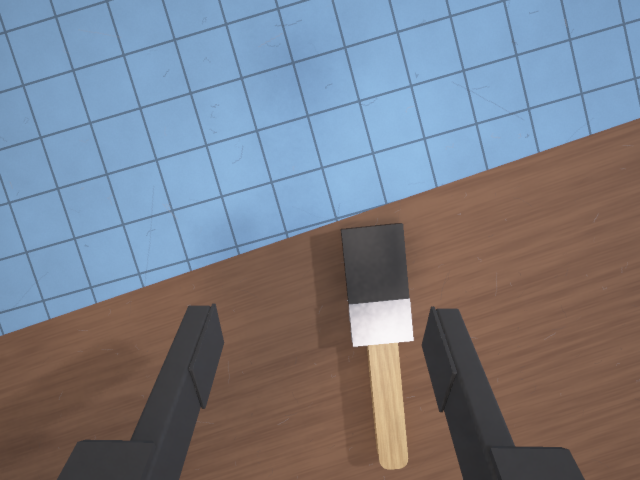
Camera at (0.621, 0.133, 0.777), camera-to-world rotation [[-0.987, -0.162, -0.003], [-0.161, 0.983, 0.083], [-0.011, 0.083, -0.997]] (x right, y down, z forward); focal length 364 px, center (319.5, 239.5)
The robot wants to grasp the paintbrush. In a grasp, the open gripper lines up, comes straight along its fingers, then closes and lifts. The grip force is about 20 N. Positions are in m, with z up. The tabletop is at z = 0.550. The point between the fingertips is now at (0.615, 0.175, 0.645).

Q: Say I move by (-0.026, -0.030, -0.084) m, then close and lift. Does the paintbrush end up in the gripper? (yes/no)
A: yes

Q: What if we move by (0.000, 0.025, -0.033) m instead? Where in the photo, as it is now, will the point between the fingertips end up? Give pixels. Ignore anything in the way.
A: (314, 353)

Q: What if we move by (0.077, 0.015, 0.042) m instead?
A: (18, 381)

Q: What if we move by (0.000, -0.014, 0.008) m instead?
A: (329, 291)

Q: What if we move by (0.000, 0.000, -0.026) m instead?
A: (322, 306)
